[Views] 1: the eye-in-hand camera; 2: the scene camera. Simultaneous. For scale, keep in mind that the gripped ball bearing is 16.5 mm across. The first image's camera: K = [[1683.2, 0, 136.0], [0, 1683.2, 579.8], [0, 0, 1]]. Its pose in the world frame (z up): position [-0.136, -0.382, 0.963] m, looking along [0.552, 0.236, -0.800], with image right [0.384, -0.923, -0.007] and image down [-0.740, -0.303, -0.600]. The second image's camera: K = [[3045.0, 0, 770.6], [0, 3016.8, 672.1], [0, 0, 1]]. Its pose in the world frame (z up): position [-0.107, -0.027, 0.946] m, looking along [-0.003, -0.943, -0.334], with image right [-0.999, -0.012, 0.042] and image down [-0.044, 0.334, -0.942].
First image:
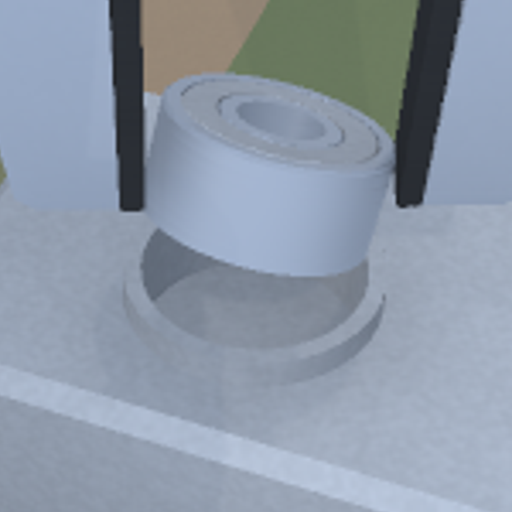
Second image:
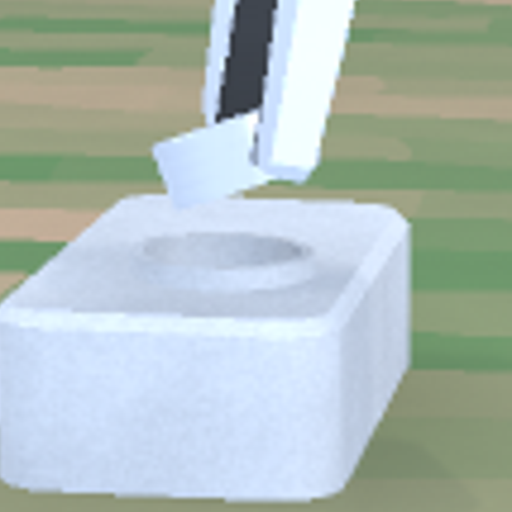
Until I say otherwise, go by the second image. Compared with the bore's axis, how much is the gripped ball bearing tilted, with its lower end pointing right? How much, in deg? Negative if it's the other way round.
19

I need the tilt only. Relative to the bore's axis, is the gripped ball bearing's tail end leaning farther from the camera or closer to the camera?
farther

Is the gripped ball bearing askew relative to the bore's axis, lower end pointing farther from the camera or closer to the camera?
closer

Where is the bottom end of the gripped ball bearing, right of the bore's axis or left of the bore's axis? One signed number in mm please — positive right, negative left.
3
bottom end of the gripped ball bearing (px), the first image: (253, 220)
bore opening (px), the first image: (254, 267)
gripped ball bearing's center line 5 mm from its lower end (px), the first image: (272, 153)
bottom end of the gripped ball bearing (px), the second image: (248, 186)
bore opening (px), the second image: (222, 250)
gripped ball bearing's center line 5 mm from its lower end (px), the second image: (231, 142)
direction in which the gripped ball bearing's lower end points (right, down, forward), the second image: [0.31, 0.92, 0.23]
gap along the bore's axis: 7 mm
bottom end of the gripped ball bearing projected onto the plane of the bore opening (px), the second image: (249, 250)
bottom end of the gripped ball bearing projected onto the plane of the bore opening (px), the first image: (249, 294)

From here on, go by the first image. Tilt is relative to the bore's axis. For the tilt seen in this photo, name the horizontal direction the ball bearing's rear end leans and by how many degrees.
Right, 11°

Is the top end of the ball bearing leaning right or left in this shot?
Right.
